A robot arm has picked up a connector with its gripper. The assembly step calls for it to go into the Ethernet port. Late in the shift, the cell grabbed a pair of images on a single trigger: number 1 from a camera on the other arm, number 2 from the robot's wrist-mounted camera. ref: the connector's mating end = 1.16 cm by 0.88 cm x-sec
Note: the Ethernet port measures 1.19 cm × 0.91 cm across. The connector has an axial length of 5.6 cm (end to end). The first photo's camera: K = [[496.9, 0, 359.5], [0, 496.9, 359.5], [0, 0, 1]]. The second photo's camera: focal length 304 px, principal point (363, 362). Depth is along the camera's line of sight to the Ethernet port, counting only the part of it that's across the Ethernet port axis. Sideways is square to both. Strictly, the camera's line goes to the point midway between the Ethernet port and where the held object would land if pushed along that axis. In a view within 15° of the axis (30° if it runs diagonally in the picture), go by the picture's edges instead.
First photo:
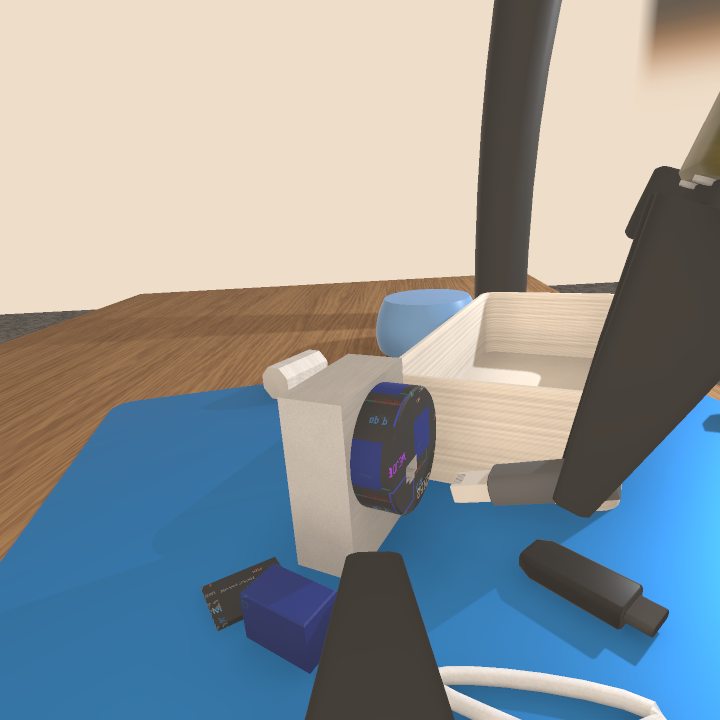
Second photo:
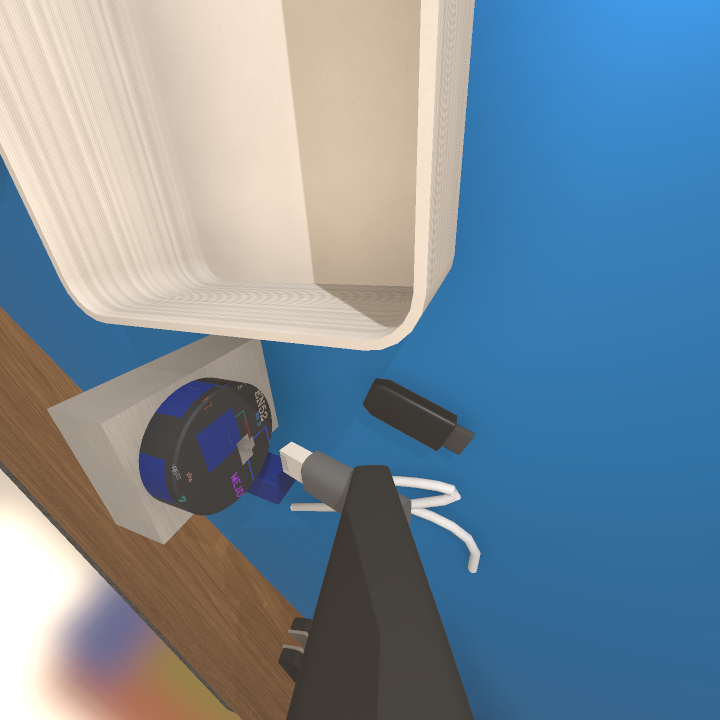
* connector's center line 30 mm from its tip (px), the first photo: (535, 482)
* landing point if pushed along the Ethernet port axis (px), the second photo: (251, 447)

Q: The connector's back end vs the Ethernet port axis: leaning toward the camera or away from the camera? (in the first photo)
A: toward
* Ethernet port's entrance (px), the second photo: (245, 449)
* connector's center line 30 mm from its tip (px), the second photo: (340, 487)

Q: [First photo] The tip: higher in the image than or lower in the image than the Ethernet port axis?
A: lower

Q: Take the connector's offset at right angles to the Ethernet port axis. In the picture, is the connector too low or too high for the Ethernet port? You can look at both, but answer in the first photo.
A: It's too low in the picture.
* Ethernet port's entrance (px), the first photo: (411, 468)
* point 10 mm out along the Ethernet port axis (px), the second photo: (264, 454)

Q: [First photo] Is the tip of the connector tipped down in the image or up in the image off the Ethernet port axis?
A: down
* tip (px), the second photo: (287, 456)
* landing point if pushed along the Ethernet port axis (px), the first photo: (410, 478)
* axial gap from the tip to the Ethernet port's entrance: 19 mm
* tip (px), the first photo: (456, 487)
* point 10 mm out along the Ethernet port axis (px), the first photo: (435, 473)

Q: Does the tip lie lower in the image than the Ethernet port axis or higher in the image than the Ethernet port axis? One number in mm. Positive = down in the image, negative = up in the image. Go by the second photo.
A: -1

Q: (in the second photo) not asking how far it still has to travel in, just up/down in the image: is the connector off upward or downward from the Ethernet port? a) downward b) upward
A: b
